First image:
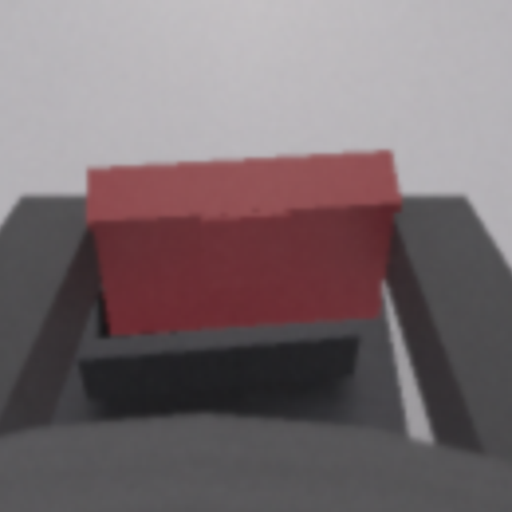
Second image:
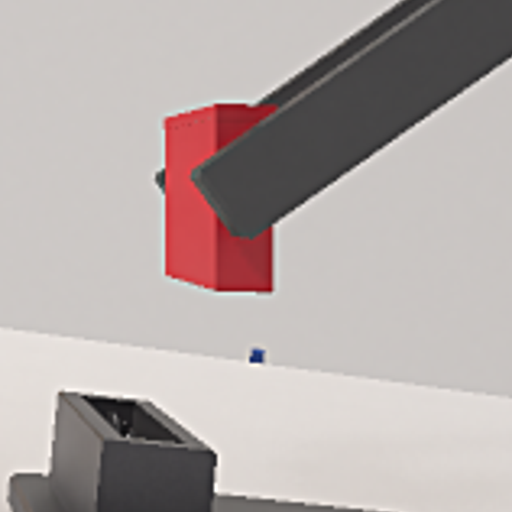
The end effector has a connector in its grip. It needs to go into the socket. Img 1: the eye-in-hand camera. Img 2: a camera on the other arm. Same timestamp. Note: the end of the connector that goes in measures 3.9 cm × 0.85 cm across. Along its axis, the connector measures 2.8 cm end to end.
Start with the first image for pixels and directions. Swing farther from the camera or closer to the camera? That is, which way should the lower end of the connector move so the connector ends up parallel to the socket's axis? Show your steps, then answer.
If it were straight, the connector would be seen about 28° from end-on
It's seen about 34° from end-on
Its upper end leans 34 - 28 = 6° farther from the camera, so its lower end points closer to the camera
Answer: Farther
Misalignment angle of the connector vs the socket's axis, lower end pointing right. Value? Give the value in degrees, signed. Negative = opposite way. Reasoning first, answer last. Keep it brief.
Lower end at [244, 303]
20 mm back along its center line: [243, 220]
If it were straight, that would be at [243, 232]
The difference has a component of 0.2 px left
At about 7.44 px/mm, that's 0.2 / 7.44 = 0.0 mm
Its upper end leans asin(0.0 / 20) = 0° that way
Answer: 0
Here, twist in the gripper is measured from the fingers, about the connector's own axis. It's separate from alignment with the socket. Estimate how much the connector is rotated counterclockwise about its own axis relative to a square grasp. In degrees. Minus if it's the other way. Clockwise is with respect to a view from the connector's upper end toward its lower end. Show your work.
Across its lower end, its midline runs from [111, 312] to [375, 294]
Square in the fingers, that would run from [111, 303] to [376, 303]
So it's rolled about 5° counterclockwise
Answer: +5
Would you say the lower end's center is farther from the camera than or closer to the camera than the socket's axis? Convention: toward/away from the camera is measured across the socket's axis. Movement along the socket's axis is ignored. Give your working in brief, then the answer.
The first image: lower end at [244, 303], socket at [215, 303]
The second image: lower end at [214, 283], socket at [129, 417]
Let g be the gap along the axis, d the offset away from the first image's camera, and s the offset to the right in the first image
s ≈ 4.4 mm
In the first image it looks -0.2 mm out along the axis: 0.47 g + 0.88 d - 0.02 s = -0.2
In the second image it looks 22.8 mm out along the axis: 0.99 g - 0.02 d + 0.14 s = 22.8
Solving: g = 22.2 mm, d = -12.0 mm
Answer: Closer
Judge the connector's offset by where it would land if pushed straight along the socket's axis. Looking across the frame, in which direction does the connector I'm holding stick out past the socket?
To the right.
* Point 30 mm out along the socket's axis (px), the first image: [211, 206]
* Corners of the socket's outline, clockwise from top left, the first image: [95, 289], [329, 269], [337, 318], [97, 338]
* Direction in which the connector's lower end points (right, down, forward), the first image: [0.00, 0.64, 0.77]
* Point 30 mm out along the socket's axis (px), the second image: [148, 227]
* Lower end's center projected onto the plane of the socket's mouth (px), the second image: [201, 422]
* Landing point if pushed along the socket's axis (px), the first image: [244, 368]
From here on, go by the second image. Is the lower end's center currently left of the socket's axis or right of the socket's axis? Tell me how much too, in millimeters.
11.1 mm right
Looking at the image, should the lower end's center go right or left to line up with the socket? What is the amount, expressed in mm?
11.1 mm left
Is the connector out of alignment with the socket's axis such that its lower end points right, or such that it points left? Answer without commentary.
Right
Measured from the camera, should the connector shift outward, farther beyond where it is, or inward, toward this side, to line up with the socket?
Inward
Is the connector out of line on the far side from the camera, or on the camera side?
On the far side from the camera, 6.2 mm.
